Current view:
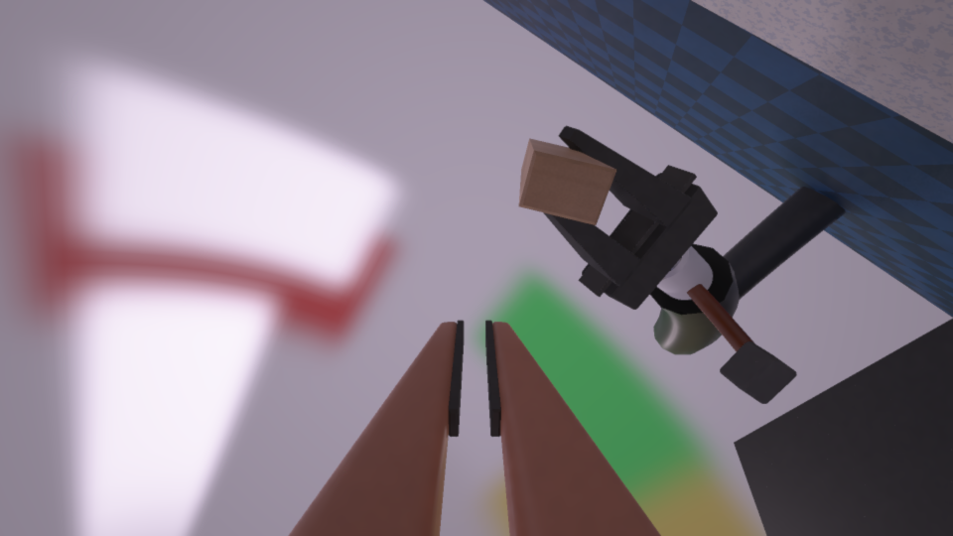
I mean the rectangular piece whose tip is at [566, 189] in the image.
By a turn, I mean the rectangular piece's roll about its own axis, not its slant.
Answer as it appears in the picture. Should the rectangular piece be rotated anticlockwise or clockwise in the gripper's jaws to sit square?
clockwise
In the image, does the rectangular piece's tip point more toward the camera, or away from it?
toward
